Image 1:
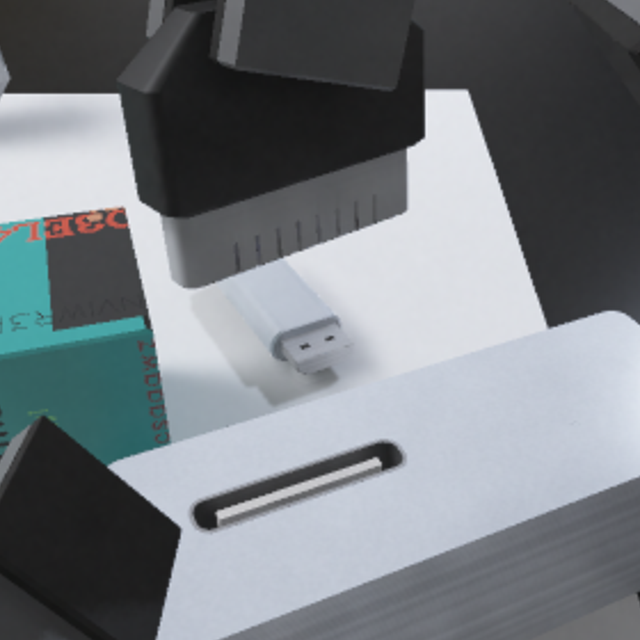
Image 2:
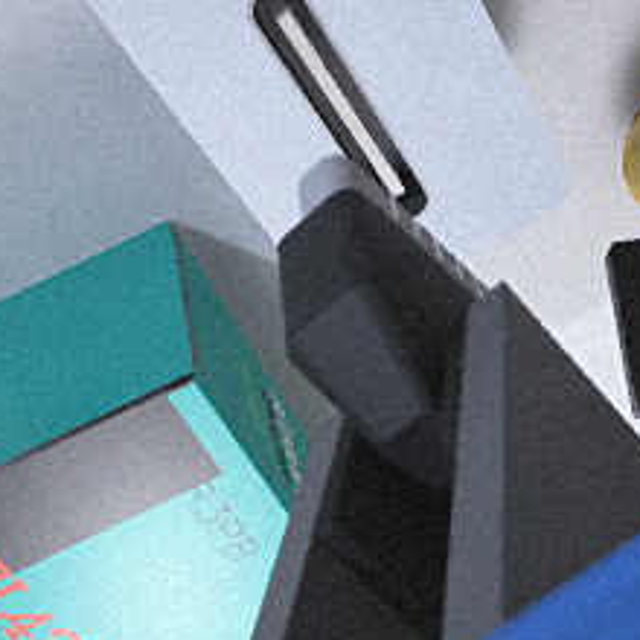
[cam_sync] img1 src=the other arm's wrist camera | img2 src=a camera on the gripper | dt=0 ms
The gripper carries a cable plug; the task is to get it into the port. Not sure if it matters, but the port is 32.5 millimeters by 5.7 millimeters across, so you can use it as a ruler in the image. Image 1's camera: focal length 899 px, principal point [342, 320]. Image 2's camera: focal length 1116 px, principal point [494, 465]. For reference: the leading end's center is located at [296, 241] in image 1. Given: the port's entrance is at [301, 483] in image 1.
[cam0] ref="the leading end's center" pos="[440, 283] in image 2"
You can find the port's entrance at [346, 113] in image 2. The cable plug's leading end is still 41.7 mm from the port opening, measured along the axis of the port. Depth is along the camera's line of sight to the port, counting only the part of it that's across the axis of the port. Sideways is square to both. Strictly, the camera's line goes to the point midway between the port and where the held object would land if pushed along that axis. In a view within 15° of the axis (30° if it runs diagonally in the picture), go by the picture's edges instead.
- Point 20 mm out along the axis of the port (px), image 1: [296, 378]
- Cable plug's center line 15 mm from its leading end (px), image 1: [286, 118]
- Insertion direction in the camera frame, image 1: [0.00, 0.81, 0.59]
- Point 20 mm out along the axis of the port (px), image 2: [383, 187]
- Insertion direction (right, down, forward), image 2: [-0.29, -0.62, 0.73]
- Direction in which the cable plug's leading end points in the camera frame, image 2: [-0.19, -0.67, 0.72]
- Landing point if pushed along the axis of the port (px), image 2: [351, 106]
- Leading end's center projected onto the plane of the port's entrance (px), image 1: [306, 486]
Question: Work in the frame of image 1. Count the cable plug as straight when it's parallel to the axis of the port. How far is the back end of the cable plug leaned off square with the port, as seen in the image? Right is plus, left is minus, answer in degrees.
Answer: -3°
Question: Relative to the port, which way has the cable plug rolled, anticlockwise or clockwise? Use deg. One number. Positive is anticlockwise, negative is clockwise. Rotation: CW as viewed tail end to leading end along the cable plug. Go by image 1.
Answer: 12
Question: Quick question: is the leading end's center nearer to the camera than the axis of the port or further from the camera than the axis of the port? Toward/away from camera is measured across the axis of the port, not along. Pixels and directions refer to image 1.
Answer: Nearer
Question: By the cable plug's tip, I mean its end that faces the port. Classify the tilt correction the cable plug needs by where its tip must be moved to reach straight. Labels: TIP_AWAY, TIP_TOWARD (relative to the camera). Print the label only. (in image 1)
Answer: TIP_AWAY
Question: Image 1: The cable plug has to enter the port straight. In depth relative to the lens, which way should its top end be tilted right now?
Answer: Toward the lens
